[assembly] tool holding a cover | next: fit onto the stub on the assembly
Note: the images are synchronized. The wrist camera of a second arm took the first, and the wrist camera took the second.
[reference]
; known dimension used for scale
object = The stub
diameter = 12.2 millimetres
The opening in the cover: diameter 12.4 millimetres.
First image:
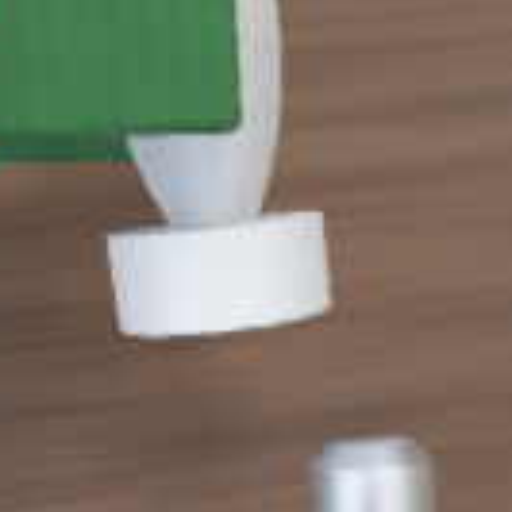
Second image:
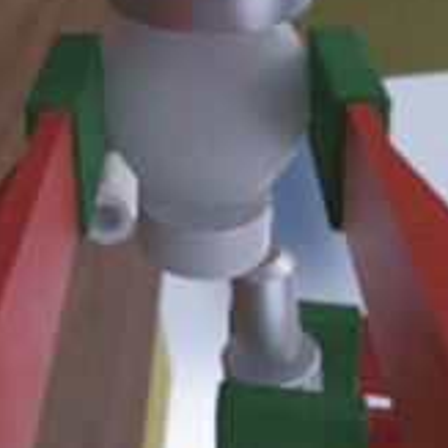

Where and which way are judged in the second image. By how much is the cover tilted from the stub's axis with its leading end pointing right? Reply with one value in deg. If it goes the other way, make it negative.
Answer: -7
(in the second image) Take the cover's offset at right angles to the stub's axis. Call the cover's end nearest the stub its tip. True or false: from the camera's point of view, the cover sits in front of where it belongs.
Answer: True
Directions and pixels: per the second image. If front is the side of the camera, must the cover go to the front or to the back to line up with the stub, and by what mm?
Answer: To the back, 13.0 mm.
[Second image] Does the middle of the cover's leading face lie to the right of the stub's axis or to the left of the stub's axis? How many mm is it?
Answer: 9.4 mm left
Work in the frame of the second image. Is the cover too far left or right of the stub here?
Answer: left
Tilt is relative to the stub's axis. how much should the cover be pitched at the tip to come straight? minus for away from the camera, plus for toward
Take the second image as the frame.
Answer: +4°
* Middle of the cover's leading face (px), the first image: (226, 318)
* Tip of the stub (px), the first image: (370, 441)
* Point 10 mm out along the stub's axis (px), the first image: (366, 337)
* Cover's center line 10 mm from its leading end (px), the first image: (213, 217)
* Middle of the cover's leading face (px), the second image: (202, 239)
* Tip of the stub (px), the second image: (259, 253)
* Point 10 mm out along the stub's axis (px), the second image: (254, 205)
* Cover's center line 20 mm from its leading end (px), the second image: (204, 134)
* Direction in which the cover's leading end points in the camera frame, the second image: [0.01, 0.91, 0.42]
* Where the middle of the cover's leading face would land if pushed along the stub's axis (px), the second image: (210, 302)
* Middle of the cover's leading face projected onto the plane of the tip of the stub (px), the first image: (234, 441)
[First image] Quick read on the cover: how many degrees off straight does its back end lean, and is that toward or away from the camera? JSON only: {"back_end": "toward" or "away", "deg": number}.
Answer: {"back_end": "toward", "deg": 7}
